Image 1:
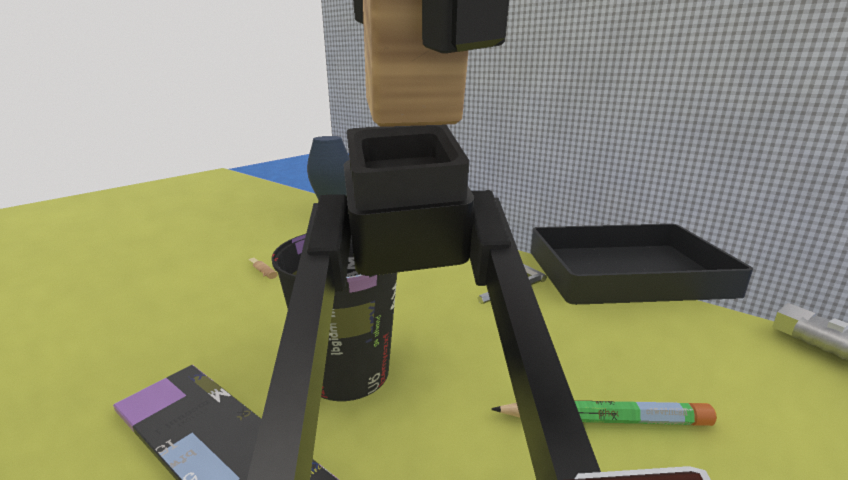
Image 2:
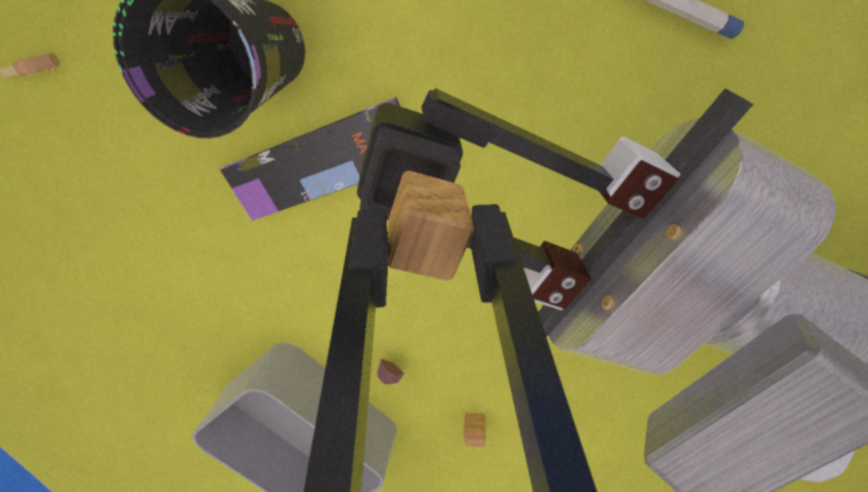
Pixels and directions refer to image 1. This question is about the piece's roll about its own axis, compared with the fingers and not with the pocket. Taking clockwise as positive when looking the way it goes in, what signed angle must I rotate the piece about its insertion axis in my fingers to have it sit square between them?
-19.4°
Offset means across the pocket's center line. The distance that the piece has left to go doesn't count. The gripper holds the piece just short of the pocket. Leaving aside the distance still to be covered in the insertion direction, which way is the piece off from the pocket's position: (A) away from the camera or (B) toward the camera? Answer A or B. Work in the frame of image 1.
B
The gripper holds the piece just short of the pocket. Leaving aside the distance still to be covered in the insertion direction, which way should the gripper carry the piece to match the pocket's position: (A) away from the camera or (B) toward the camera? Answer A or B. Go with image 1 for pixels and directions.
A
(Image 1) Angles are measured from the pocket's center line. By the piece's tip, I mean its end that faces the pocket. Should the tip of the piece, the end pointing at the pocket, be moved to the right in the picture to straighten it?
Yes
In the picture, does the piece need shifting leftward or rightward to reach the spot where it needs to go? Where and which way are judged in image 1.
It needs shifting leftward.
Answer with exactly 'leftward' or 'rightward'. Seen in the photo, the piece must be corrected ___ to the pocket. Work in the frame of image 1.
leftward
